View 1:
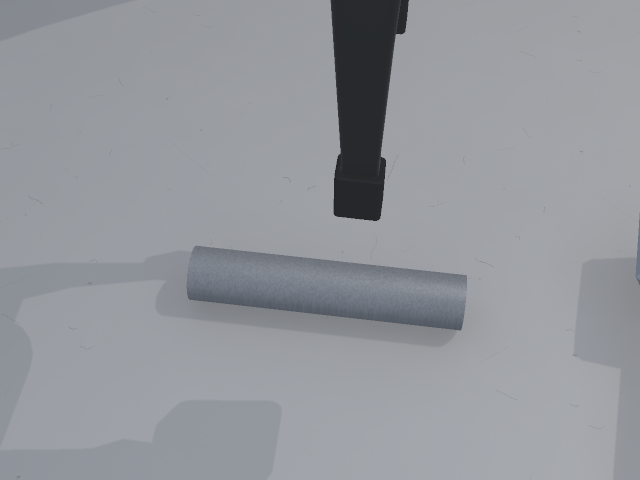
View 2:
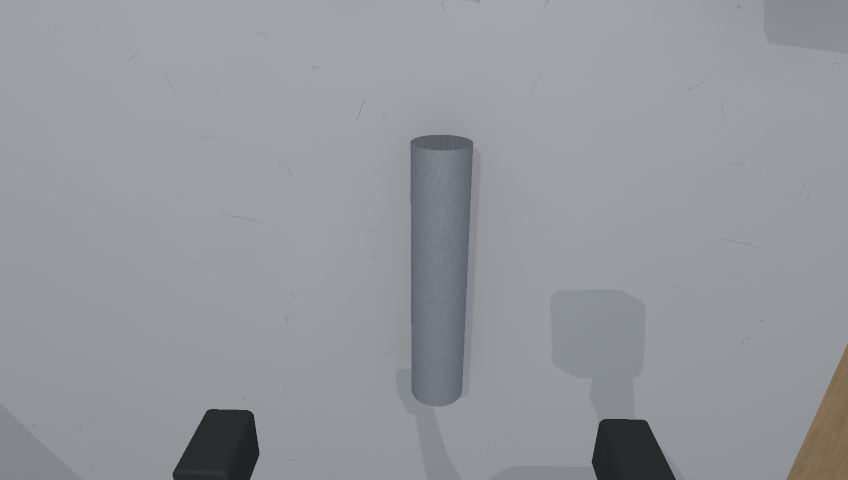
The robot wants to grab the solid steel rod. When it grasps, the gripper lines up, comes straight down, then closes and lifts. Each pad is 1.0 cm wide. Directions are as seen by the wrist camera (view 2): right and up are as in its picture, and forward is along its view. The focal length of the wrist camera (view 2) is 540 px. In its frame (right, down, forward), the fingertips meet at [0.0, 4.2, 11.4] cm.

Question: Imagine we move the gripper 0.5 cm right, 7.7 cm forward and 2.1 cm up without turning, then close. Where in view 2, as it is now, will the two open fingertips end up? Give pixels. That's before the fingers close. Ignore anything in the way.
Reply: [339, 295] and [540, 299]

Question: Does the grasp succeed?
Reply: No
